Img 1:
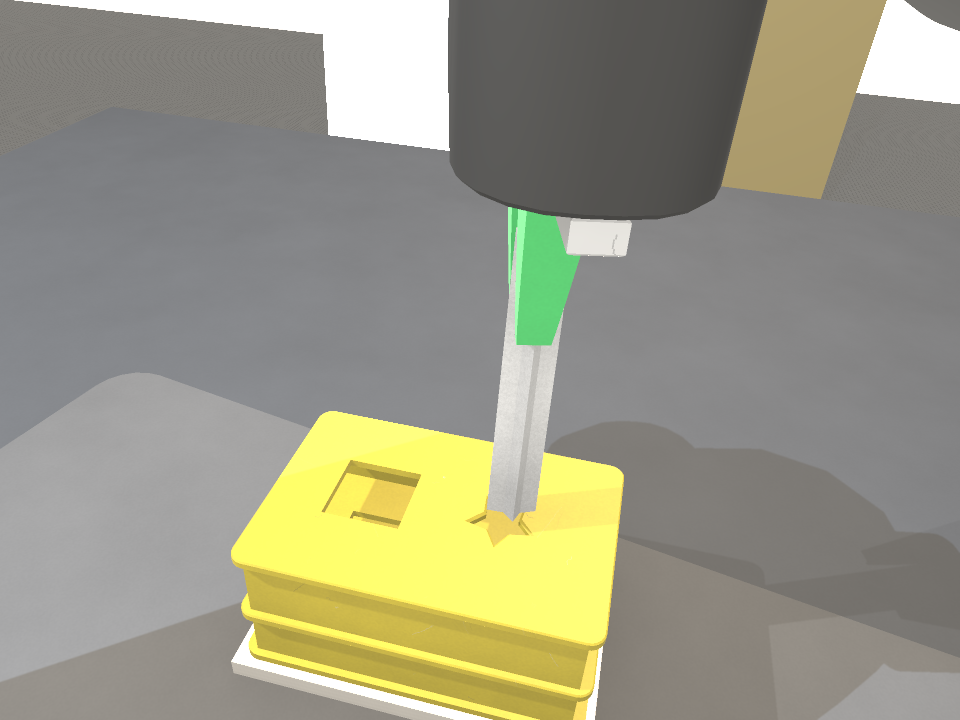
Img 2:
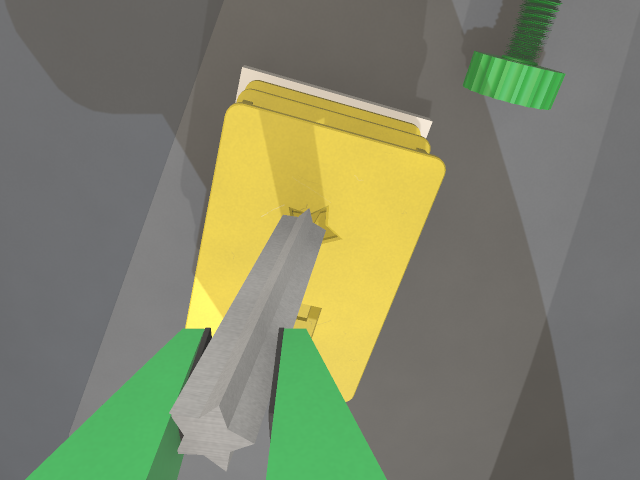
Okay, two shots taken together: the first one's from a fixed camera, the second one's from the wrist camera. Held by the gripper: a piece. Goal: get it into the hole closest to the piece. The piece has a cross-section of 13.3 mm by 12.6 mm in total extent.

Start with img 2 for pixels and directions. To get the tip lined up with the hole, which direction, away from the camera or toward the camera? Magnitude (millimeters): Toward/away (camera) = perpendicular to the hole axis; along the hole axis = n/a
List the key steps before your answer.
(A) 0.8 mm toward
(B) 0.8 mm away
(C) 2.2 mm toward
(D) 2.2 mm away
Img 2: tip at (302, 228), hole at (310, 231)
Img 1: tip at (510, 505), hole at (501, 519)
Let g be the gap along the axis, d the offset away from img 2's camera, and s the offset to the right in img 2
s ≈ -2.4 mm
In img 2 it looks -0.6 mm out along the axis: 0.43 g + 0.9 d + 0.02 s = -0.6
In img 1 it looks 4.2 mm out along the axis: 0.69 g - 0.05 d - 0.72 s = 4.2
Solving: g = 3.4 mm, d = -2.2 mm
Answer: D
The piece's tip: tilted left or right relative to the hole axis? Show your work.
Tip at (302, 228)
50 mm back along its center line: (257, 327)
If it were straight, that would be at (294, 335)
The difference has a component of 36.6 px left
At about 5.0 px/mm, that's 36.6 / 5.0 = 7.3 mm
Its rear end leans asin(7.3 / 50) = 8° that way, so its tip points right
Answer: Right
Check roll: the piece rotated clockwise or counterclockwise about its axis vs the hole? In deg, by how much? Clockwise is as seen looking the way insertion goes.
Counterclockwise, 15°
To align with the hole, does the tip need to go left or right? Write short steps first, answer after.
Tip at (302, 228), hole at (310, 231)
Gap along the axis ≈ 3.3 mm
Pushed straight in, it lands at (302, 224)
Its miss has a component of 8.1 px left
Scale that way ≈ 3.34 px/mm
Offset = 8.1 / 3.34 = 2.4 mm
Answer: Right
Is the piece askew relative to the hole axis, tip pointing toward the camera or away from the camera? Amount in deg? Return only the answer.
Away, 1°
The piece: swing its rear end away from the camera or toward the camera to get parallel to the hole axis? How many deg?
Away, 1°
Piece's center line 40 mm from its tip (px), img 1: (526, 375)
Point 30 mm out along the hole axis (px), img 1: (510, 435)
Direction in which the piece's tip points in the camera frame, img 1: [-0.08, 0.89, 0.44]
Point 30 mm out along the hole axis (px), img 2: (308, 284)
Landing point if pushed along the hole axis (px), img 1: (509, 513)
